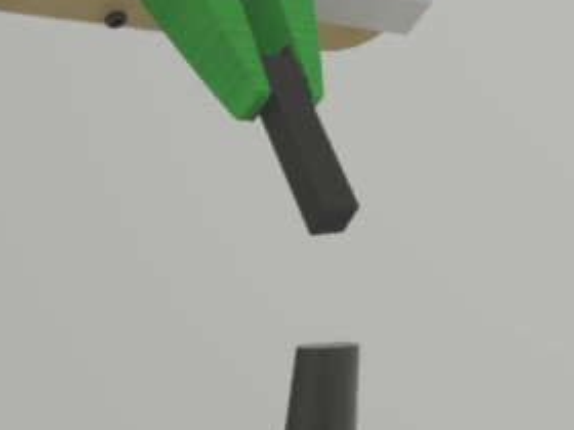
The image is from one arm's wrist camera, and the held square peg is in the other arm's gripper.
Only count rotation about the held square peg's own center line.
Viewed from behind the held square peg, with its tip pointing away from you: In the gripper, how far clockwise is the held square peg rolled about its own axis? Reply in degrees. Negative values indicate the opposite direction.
8
